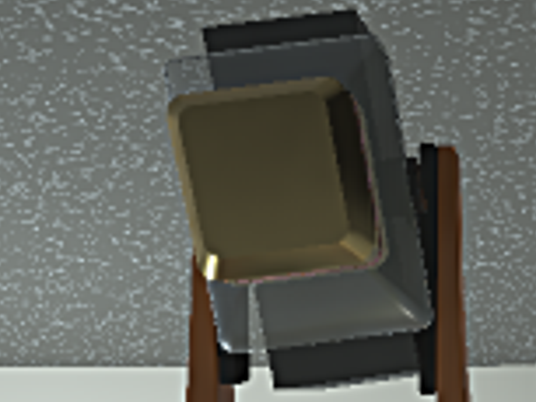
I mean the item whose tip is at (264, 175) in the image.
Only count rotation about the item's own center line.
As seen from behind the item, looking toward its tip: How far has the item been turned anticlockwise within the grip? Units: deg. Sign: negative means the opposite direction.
-11

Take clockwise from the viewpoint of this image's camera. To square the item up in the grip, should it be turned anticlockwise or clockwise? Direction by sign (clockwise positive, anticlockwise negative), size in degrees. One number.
11
